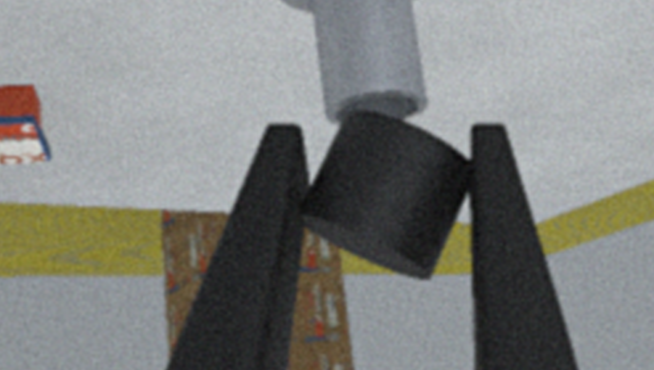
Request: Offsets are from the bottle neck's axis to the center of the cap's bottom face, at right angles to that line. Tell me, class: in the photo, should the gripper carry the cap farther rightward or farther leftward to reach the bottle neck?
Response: It should carry it farther leftward.
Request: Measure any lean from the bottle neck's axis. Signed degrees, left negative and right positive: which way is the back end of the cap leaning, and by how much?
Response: -32.4°
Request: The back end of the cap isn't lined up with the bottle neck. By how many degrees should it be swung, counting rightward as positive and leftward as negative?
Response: +32.4°
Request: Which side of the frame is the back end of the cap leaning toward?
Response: Left
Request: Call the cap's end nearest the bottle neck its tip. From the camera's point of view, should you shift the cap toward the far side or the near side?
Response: The far side
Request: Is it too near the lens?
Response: Yes
